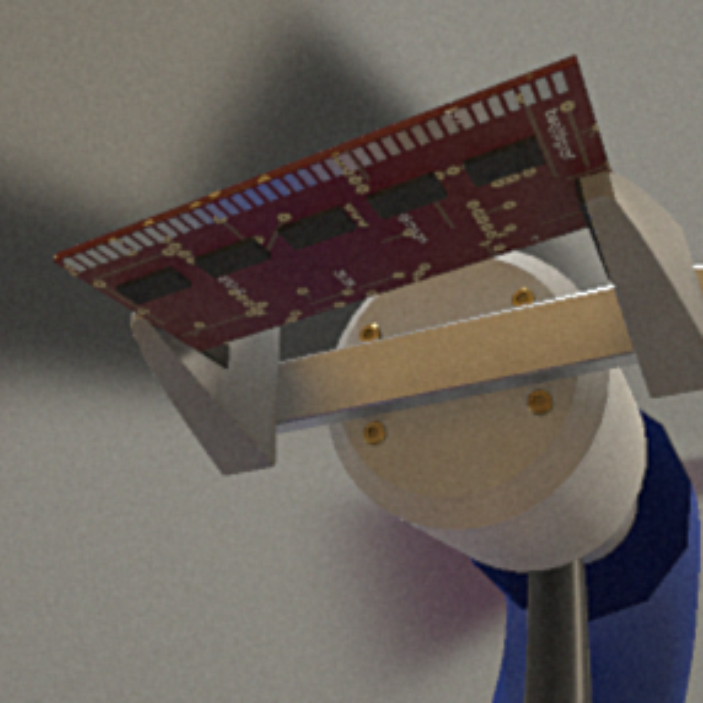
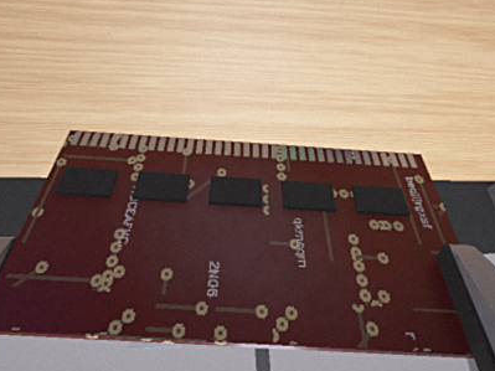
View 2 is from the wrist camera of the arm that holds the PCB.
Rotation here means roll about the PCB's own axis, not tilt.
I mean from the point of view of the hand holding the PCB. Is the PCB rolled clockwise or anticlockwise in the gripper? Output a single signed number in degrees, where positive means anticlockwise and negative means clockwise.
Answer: -4
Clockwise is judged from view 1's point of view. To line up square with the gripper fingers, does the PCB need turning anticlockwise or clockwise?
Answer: clockwise
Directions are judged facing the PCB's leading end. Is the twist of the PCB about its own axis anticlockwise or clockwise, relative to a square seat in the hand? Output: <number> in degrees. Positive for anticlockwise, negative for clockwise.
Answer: 4
